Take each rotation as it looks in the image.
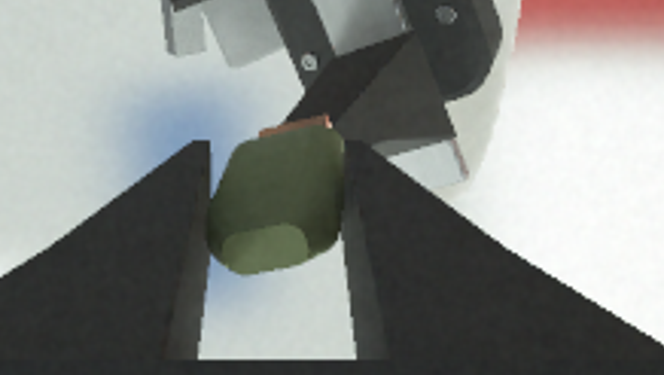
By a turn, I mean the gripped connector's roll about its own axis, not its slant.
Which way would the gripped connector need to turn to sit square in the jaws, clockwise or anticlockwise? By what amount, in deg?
16° clockwise
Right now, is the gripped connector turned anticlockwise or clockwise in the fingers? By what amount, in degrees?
16° anticlockwise
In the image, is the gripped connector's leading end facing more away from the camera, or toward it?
Away
